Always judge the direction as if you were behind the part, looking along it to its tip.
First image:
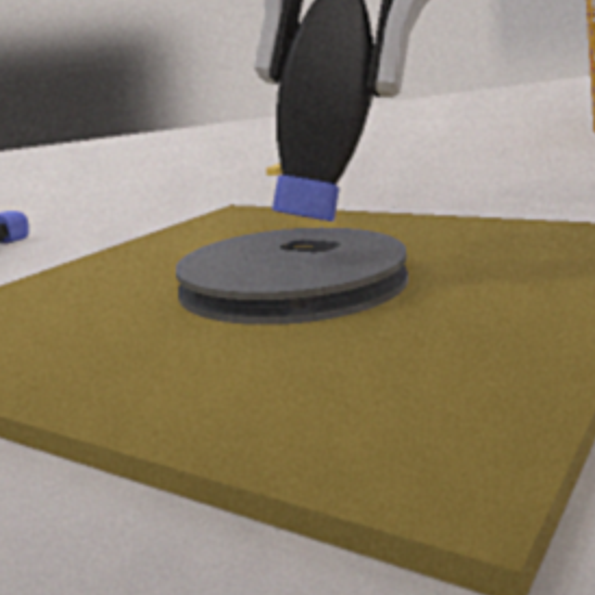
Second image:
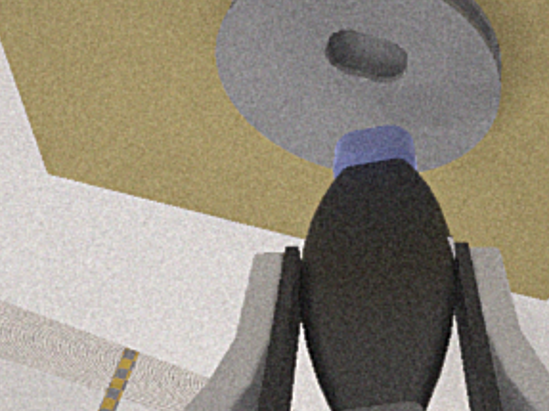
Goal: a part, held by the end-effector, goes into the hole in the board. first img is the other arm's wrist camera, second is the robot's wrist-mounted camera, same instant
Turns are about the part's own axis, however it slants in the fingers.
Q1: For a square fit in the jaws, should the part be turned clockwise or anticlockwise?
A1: clockwise
